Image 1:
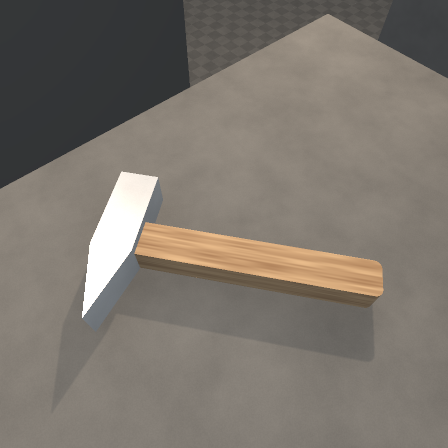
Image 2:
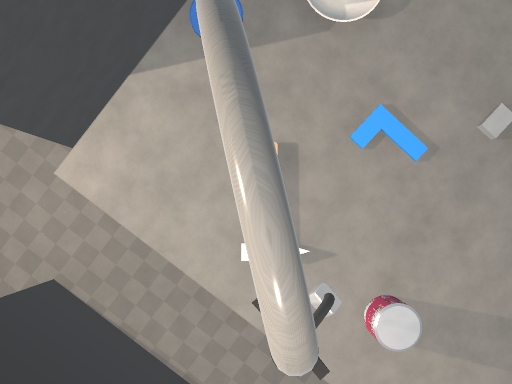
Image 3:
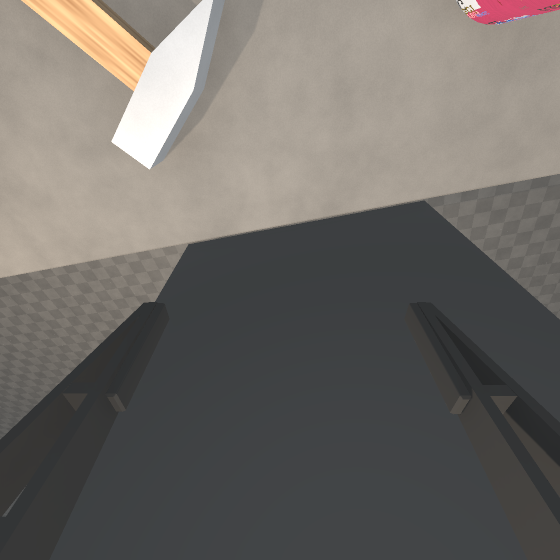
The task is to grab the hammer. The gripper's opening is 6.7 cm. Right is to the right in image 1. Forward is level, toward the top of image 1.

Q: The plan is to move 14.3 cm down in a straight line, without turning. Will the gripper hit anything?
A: No.
